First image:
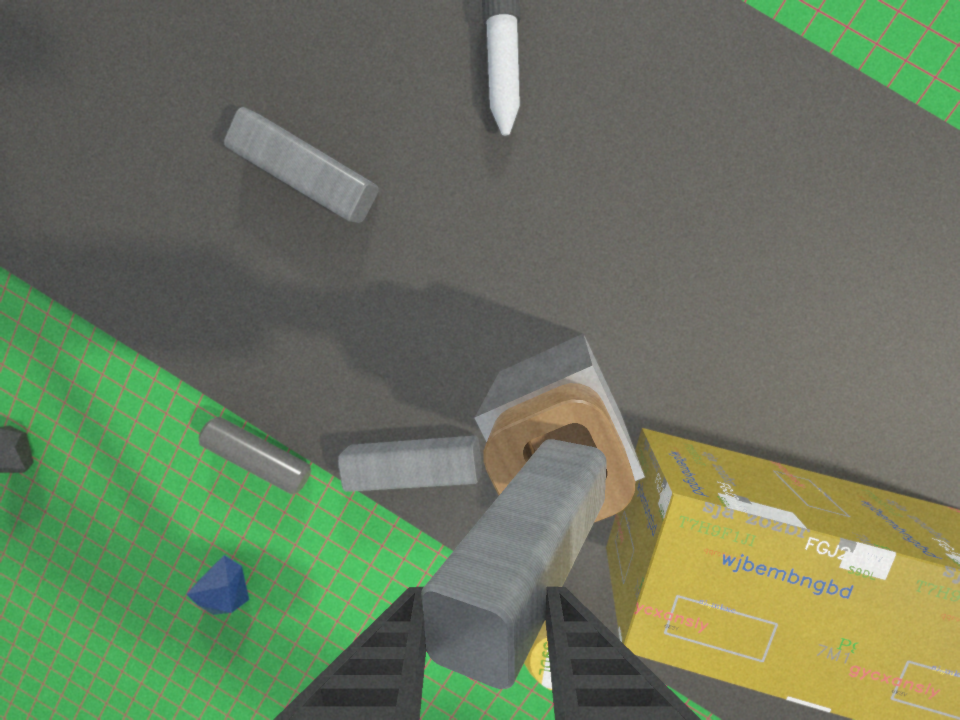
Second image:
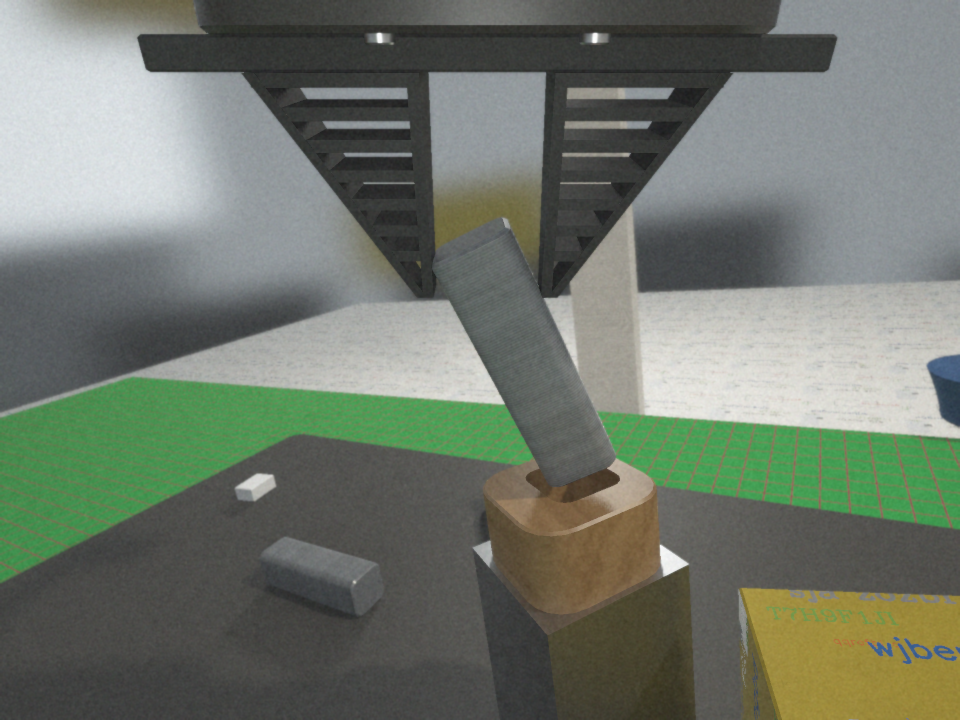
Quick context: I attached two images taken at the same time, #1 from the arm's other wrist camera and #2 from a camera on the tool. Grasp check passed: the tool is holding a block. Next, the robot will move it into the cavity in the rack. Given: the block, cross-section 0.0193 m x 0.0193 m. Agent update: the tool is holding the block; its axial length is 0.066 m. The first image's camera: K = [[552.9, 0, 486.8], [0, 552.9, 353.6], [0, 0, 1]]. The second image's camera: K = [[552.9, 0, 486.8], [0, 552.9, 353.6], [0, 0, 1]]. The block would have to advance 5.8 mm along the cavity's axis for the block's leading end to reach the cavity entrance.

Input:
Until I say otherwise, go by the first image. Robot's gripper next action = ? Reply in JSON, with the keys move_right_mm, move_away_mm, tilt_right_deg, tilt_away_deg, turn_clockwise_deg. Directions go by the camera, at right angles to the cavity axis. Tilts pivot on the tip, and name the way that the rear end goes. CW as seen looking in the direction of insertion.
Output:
{"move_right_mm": -2.3, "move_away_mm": -0.5, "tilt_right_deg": 19, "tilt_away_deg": -7, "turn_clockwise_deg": -27}
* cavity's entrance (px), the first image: x=564, y=463
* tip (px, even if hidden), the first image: x=573, y=472
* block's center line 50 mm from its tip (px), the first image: x=500, y=585
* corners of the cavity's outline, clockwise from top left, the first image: x=517, y=445, x=582, y=417, x=612, y=481, x=547, y=506
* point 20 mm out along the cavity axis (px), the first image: x=565, y=491
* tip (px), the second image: x=578, y=458
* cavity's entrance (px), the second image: x=571, y=477
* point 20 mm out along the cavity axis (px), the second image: x=564, y=409
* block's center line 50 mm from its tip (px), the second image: x=498, y=298
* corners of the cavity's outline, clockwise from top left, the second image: x=519, y=475, x=580, y=453, x=627, y=480, x=560, y=506
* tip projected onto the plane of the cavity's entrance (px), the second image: x=580, y=477
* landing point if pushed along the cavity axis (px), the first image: x=572, y=464
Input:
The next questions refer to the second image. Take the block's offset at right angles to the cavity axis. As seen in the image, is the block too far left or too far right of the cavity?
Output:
Too far right
